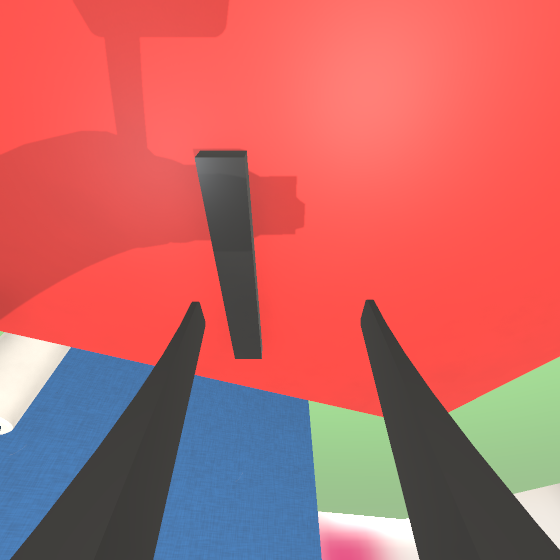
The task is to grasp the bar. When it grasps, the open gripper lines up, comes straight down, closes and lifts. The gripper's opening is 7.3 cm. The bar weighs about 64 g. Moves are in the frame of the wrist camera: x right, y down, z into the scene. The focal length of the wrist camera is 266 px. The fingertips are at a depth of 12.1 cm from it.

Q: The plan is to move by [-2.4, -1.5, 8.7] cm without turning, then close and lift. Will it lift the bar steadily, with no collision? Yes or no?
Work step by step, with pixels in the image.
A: Open fingertips: [203, 279] and [296, 278]
Their height above the table: 0.7 cm
Way in: clear.
The fingers overlap it by 0.7 cm from their tips.
Width at the pads: 2.6 cm
Once gripped, the pads press on it head-on.
Weight: about 64 g
Center of mass: [239, 282], 0.4 cm horizontally from the middle of where it's gripped
The pads can hold that.
Answer: Yes
